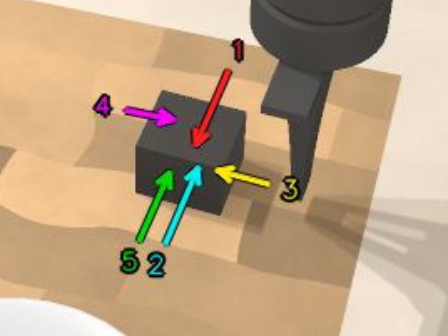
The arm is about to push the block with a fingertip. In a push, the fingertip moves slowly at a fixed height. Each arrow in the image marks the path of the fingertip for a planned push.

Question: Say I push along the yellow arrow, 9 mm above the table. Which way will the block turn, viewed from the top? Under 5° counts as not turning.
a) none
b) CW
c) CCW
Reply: a
